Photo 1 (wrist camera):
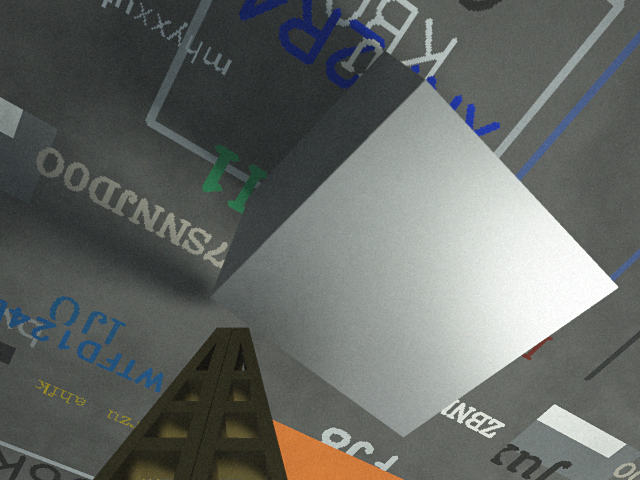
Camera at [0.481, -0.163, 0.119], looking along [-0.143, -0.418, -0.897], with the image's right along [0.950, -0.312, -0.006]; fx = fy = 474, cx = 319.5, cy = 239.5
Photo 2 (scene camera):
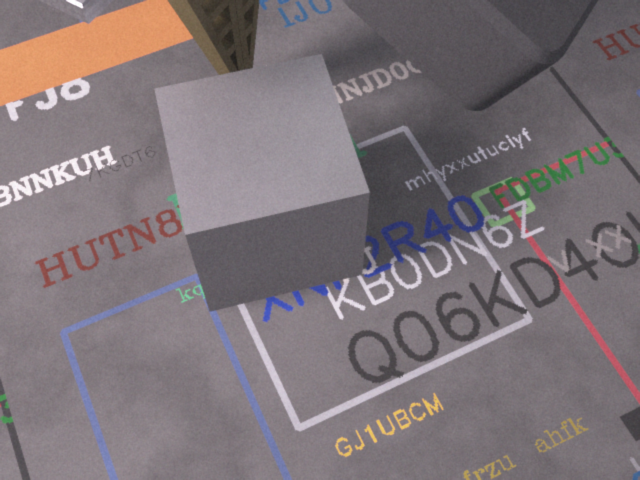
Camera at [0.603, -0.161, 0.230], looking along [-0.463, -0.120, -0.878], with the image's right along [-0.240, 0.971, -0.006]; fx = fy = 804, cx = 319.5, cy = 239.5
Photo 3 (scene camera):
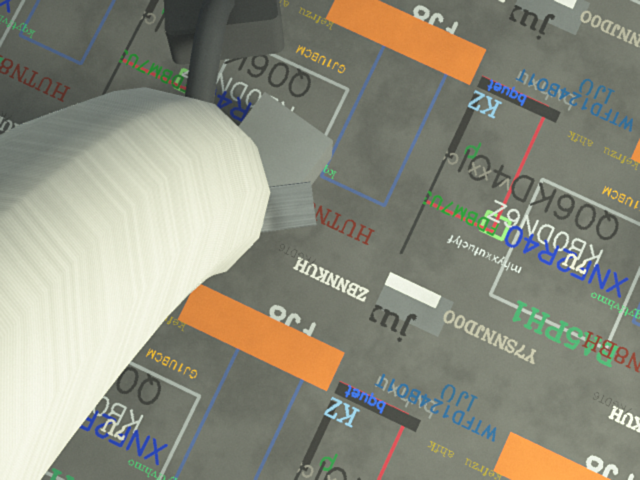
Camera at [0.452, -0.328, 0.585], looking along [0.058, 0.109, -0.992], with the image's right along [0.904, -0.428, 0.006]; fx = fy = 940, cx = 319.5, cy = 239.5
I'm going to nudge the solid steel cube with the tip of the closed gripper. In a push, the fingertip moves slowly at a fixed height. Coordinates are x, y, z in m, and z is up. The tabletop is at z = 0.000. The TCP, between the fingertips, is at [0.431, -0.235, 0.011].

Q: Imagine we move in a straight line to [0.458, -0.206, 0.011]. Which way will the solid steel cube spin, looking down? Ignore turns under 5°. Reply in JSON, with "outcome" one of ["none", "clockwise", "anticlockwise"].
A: {"outcome": "clockwise"}

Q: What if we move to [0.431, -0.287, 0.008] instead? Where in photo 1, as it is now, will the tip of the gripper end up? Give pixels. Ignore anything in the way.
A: [297, 451]
